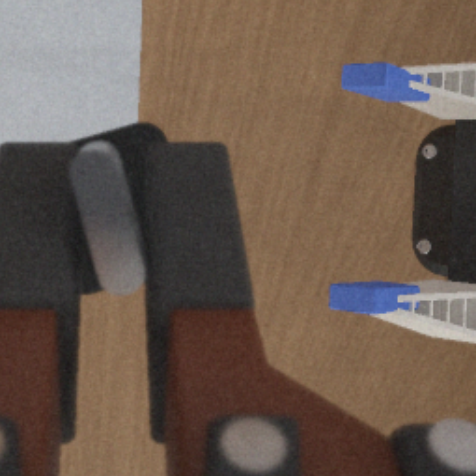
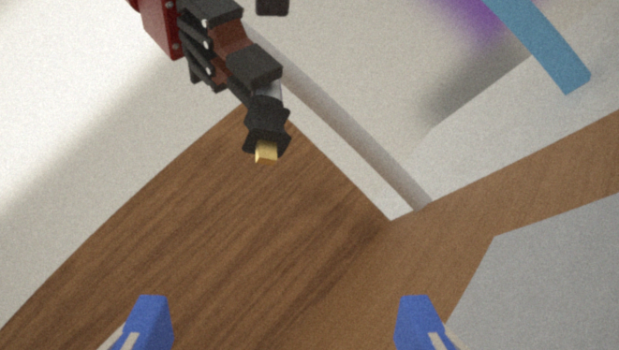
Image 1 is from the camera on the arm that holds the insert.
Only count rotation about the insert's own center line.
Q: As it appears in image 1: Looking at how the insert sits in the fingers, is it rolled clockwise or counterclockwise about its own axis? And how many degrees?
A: 16° counterclockwise
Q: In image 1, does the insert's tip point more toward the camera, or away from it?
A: away
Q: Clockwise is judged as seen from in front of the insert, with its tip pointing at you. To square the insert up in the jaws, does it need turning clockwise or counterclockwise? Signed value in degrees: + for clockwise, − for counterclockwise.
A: -16
